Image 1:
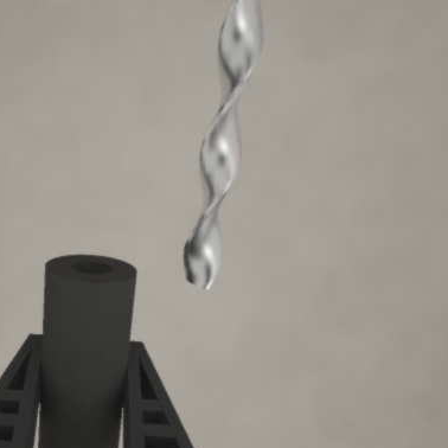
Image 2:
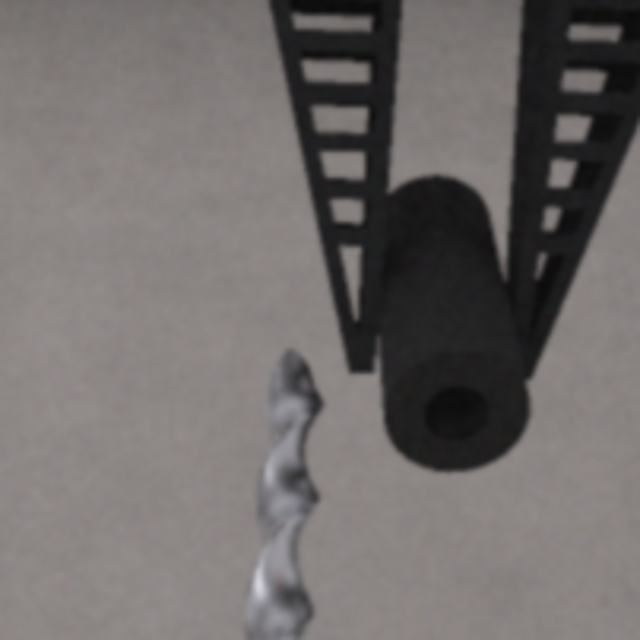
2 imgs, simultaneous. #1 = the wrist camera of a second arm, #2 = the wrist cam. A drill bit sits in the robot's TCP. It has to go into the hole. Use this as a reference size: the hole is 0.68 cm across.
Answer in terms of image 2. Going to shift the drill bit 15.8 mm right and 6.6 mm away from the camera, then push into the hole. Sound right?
Yes. It's already straight, so go ahead.
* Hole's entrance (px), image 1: (91, 267)
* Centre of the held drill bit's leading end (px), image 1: (197, 282)
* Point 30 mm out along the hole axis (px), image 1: (105, 67)
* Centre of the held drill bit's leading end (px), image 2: (297, 372)
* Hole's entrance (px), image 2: (456, 414)
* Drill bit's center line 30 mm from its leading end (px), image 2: (282, 571)
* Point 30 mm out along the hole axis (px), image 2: (484, 615)
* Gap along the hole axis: 0.2 mm
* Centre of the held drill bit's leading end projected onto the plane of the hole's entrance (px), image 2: (297, 371)
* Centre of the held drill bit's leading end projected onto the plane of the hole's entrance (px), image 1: (197, 283)

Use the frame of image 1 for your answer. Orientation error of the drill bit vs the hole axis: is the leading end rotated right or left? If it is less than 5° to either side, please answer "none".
none

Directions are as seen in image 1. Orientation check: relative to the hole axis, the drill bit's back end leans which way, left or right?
Right
